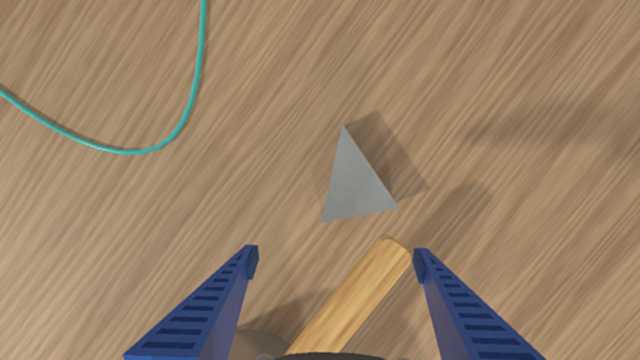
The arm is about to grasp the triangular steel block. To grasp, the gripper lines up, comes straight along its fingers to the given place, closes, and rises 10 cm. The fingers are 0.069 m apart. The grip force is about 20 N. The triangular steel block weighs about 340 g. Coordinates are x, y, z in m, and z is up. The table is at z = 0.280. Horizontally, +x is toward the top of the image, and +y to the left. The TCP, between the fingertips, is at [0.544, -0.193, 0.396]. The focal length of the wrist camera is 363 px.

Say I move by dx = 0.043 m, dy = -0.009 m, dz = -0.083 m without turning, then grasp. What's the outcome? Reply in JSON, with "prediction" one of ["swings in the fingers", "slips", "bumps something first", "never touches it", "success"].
{"prediction": "never touches it"}
